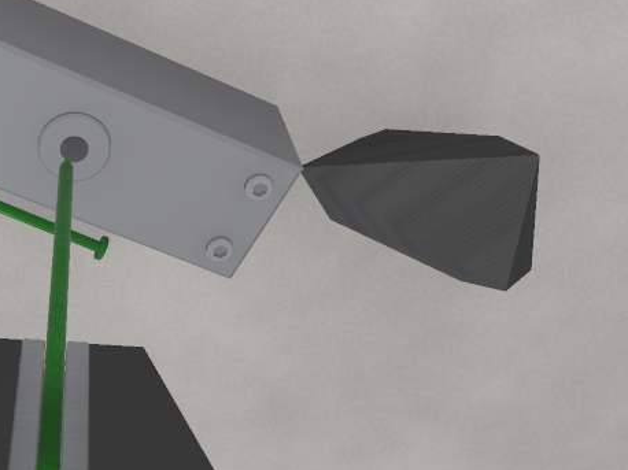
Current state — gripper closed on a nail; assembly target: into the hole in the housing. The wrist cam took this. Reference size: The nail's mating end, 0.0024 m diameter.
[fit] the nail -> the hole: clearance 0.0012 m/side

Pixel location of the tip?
(66, 159)
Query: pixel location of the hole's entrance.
(74, 149)
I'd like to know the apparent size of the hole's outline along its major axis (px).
29
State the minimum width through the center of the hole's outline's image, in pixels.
26
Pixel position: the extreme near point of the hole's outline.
(75, 136)
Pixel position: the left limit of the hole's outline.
(60, 148)
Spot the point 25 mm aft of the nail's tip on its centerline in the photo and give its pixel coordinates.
(62, 235)
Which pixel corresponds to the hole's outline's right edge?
(88, 149)
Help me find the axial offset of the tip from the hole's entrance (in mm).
0.2
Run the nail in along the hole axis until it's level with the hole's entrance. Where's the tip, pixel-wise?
(67, 158)
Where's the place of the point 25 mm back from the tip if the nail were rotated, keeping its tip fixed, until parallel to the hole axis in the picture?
(62, 235)
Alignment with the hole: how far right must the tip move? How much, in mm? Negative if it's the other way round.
+1.1
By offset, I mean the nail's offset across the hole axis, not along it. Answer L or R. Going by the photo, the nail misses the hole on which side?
L
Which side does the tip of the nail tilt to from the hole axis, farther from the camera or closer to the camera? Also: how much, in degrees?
0 deg
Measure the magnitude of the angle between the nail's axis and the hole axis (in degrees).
0
